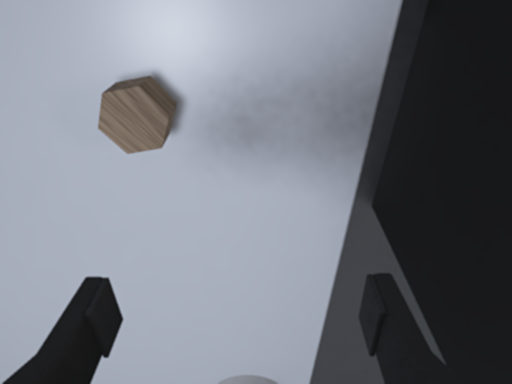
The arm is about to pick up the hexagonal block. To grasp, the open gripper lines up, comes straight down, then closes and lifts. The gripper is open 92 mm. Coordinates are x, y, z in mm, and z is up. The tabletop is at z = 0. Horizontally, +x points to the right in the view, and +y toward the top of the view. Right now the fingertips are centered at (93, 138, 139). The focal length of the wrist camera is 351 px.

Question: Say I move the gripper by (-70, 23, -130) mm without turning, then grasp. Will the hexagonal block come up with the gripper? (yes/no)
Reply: yes

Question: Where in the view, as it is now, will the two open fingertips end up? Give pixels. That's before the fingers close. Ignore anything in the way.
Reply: (71, 116) and (211, 113)

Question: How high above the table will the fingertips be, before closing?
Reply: 9 mm

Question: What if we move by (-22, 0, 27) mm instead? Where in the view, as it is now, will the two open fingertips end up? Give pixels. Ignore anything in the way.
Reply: (16, 367) and (311, 365)

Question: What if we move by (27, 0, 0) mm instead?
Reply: (189, 299) and (435, 296)

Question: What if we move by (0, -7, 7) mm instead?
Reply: (114, 326) and (363, 324)

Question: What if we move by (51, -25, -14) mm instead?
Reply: (252, 311) and (460, 309)

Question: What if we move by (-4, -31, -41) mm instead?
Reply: (148, 275) and (325, 273)
